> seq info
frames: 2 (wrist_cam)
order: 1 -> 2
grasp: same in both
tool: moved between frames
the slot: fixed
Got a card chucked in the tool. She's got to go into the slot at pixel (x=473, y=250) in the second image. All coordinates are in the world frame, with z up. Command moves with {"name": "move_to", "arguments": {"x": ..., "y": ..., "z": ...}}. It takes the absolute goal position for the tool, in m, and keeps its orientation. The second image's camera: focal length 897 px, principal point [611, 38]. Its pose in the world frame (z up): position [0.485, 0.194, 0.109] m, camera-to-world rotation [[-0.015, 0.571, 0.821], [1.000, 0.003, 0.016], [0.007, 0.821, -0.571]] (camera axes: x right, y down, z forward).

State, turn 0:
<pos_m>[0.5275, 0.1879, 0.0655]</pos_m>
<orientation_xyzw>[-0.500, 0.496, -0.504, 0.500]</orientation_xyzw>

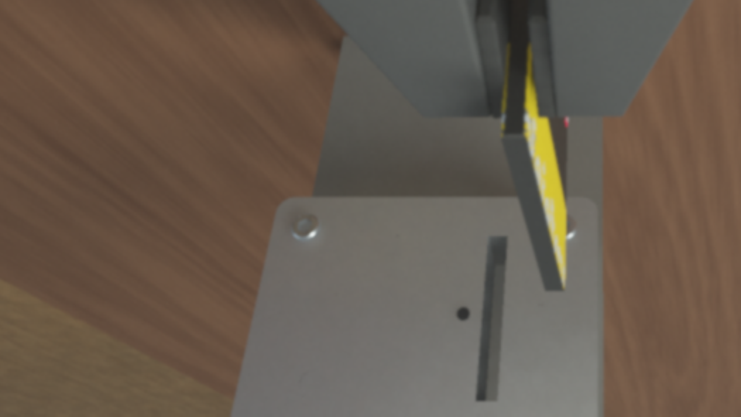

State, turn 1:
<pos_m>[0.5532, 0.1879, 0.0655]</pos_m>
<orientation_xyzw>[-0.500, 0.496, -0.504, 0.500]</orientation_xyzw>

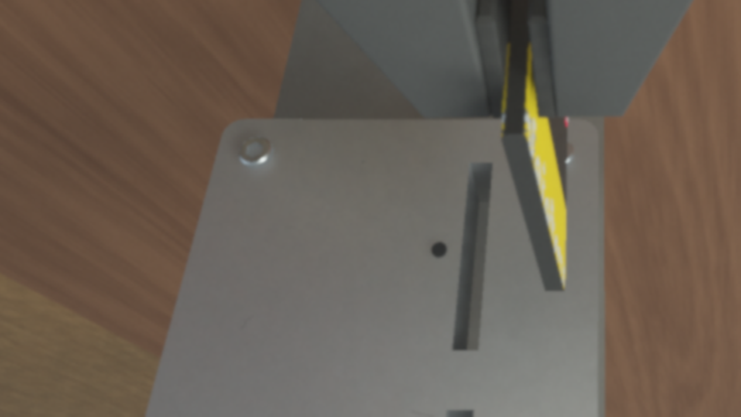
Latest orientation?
[-0.500, 0.496, -0.504, 0.500]
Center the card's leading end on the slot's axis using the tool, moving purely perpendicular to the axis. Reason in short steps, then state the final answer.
Now at [0.5532, 0.1879, 0.0655]
Move by [0.0000, -0.0112, 0.0012]
x: 0.5532 + 0.0000 = 0.5532
y: 0.1879 - 0.0112 = 0.1767
z: 0.0655 + 0.0012 = 0.0667
Answer: {"name": "move_to", "arguments": {"x": 0.5532, "y": 0.1767, "z": 0.0667}}
